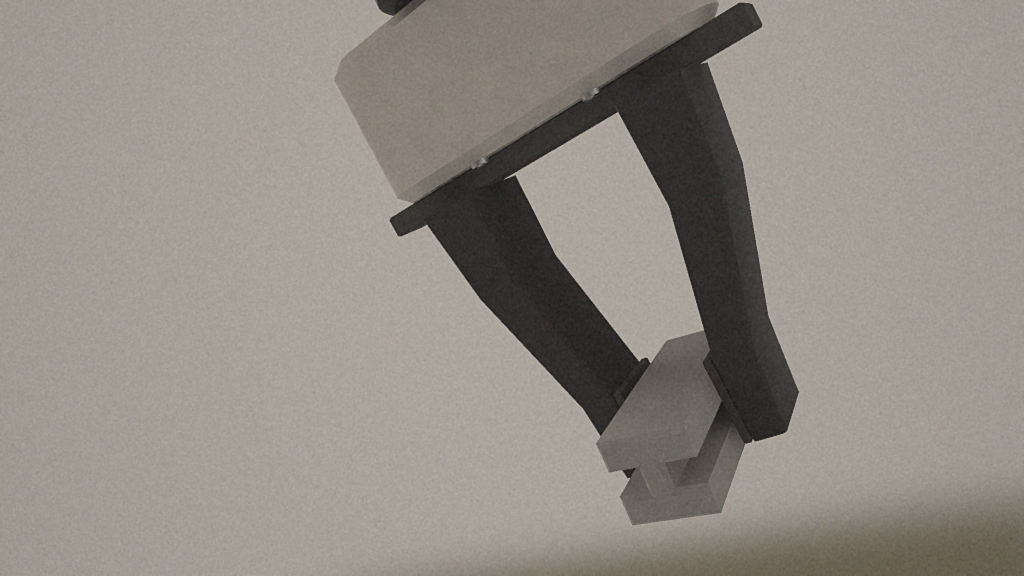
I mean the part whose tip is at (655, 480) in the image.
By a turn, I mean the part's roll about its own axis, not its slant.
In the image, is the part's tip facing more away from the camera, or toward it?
toward

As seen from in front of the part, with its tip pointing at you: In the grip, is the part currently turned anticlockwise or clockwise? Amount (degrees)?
clockwise, 6°
